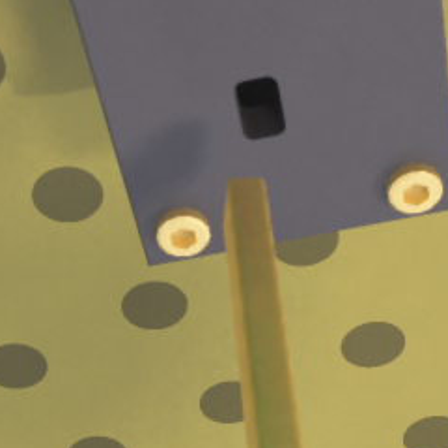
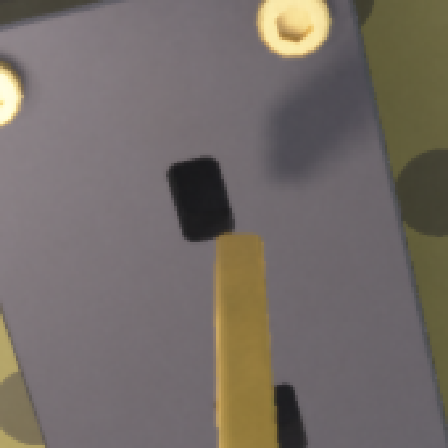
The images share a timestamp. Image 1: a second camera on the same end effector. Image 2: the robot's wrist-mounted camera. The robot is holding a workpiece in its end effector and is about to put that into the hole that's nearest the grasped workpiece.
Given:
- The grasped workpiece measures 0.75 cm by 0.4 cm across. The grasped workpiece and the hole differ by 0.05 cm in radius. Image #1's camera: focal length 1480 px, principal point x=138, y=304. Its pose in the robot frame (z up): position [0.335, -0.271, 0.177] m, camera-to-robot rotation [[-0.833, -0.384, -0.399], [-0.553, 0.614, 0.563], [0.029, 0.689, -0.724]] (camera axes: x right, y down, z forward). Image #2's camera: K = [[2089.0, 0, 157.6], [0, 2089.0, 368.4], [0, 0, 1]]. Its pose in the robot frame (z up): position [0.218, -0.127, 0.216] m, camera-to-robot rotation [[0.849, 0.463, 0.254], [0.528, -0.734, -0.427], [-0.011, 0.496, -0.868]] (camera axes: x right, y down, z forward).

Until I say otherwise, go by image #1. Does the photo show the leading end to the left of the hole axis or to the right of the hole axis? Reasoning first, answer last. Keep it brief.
Leading end at x=243, y=202, hole at x=260, y=108
Gap along the axis ≈ 15.9 mm
Pushed straight in, it lands at x=232, y=113
Its miss has a component of 28.2 px left
Scale that way ≈ 8.7 px/mm
Offset = 28.2 / 8.7 = 3.2 mm
Answer: left
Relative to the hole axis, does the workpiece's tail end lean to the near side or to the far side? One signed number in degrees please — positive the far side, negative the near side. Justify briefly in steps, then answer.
If it were straight, the workpiece would be seen about 40° from end-on
It's seen about 40° from end-on
Its tail end leans 40 - 40 = 0°
Answer: 0
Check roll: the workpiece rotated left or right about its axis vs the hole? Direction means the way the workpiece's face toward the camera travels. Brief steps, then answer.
Across its leading end, its midline runs from x=228, y=202 to x=258, y=202
Matched to the hole, that would run from x=228, y=205 to x=258, y=199
So it's rolled about 14° right
Answer: right
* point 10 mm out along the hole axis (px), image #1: x=268, y=163
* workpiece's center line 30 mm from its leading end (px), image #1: x=269, y=410
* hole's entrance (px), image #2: x=200, y=200
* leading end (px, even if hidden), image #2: x=238, y=270
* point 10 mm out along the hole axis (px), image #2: x=201, y=247
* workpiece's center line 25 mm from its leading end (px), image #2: x=245, y=419
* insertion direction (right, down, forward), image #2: [0.01, -0.50, 0.87]
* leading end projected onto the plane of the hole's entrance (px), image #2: x=234, y=192
